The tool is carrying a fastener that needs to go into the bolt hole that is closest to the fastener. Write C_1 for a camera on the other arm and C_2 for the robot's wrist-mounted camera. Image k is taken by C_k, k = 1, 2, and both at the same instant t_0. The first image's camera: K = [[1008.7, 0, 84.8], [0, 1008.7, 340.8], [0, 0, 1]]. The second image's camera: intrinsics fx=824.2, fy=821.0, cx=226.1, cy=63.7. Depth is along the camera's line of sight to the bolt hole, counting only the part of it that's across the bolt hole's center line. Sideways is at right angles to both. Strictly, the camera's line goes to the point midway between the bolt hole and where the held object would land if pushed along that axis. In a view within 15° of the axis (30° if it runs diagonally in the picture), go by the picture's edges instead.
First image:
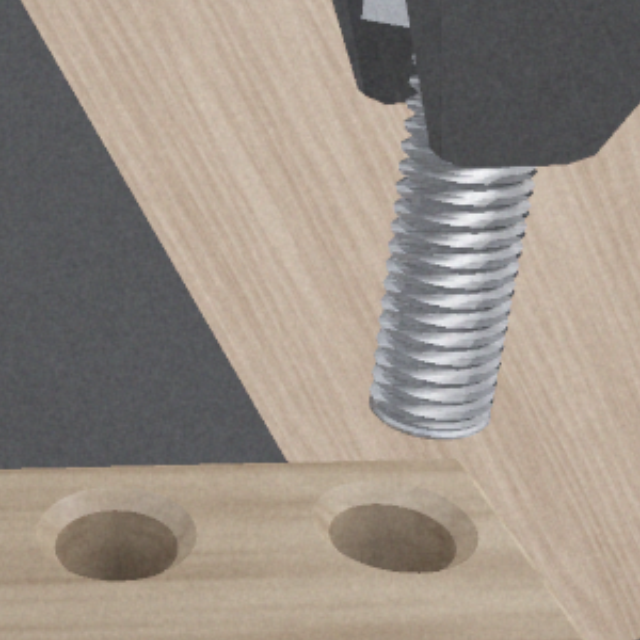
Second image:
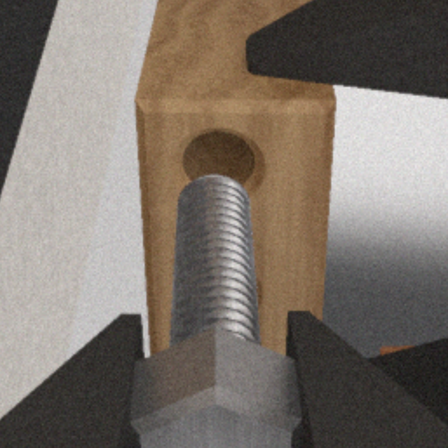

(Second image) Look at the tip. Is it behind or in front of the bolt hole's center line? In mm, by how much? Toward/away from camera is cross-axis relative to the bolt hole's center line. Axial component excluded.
in front, 2 mm
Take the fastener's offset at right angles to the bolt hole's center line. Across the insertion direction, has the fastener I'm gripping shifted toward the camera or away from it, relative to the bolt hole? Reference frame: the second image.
It has shifted toward the camera.
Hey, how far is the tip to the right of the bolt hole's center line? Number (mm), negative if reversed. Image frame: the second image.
0
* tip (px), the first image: (427, 411)
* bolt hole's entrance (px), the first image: (393, 523)
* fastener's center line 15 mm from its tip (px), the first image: (454, 243)
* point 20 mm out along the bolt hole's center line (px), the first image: (422, 313)
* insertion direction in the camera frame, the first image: [0.01, 0.91, 0.42]
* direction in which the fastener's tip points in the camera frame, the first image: [0.01, 0.89, 0.45]
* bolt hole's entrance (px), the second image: (218, 168)
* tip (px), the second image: (213, 202)
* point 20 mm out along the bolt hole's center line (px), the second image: (214, 257)
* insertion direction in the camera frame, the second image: [0.01, -0.45, 0.89]
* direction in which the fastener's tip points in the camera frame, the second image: [-0.02, -0.45, 0.89]
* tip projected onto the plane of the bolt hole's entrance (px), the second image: (215, 158)
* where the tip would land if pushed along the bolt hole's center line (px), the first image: (411, 520)
